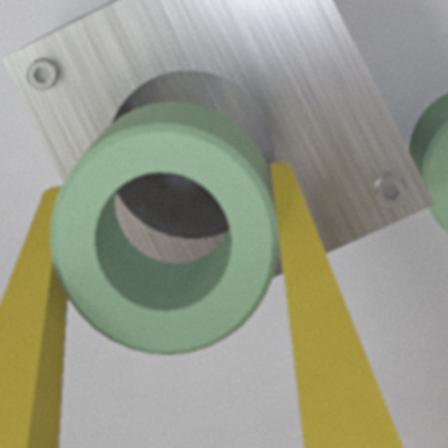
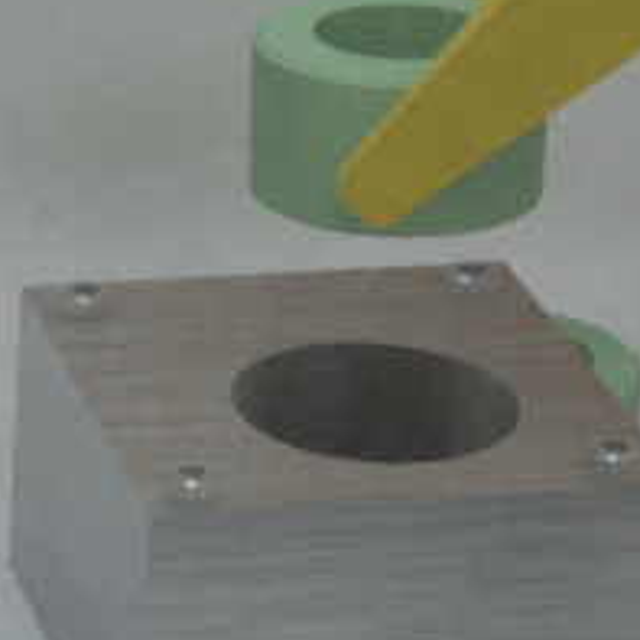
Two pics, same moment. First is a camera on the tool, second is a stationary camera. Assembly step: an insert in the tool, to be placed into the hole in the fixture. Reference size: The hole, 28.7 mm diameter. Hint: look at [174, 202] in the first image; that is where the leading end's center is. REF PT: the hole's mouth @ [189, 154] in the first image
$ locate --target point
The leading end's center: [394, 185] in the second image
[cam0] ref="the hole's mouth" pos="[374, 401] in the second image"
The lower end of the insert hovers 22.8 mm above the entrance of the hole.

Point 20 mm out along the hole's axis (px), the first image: [176, 195]
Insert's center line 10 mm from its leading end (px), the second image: [399, 86]
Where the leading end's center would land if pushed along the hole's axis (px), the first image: [189, 154]
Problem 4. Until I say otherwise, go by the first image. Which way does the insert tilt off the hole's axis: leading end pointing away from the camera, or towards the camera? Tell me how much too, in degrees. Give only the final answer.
3° away
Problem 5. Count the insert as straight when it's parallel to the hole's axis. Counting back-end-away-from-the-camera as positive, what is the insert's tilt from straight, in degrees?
-3 degrees
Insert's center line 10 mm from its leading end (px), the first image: [167, 226]
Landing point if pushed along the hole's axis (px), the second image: [375, 401]
